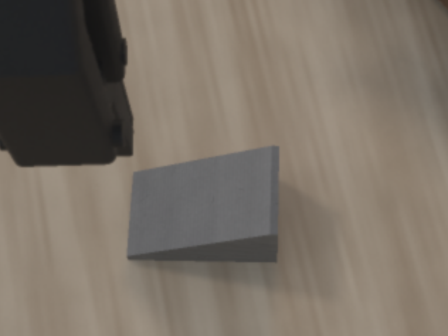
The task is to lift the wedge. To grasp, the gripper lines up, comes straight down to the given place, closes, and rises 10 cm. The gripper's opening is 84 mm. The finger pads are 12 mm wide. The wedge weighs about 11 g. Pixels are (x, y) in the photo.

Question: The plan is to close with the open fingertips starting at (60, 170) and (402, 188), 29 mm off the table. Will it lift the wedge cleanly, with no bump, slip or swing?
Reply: No.
